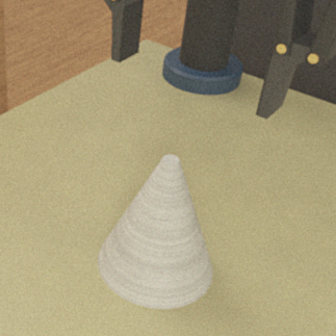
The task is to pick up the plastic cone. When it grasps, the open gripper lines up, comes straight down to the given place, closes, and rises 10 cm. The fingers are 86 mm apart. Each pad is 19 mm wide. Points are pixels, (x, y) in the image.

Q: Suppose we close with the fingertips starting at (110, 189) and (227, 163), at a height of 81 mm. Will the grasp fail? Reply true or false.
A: false
